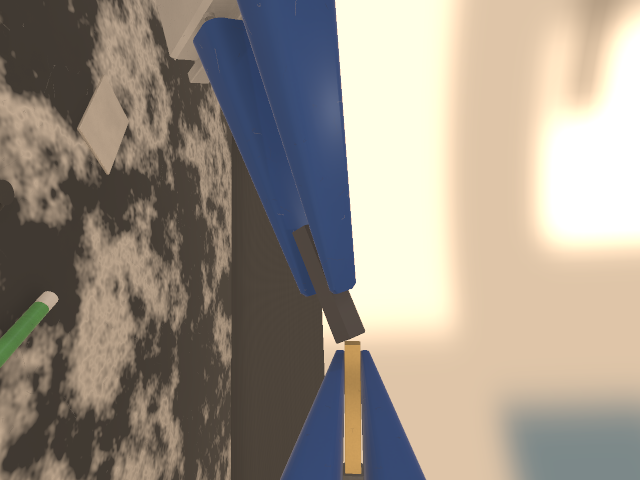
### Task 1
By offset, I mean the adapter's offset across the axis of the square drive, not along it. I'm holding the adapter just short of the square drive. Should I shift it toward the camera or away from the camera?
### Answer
I should shift it away from the camera.
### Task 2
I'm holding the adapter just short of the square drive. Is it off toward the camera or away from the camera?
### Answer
It's off toward the camera.
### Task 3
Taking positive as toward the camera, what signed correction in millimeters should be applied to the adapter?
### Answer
-2.9 mm
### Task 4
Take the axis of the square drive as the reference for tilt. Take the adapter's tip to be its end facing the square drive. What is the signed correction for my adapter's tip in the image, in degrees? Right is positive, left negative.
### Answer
-22.4°
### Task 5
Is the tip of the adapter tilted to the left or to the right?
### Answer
The tip is tilted to the right.
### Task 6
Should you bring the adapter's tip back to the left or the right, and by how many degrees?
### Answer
The left, 22.4°
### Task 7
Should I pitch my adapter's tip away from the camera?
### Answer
Yes.
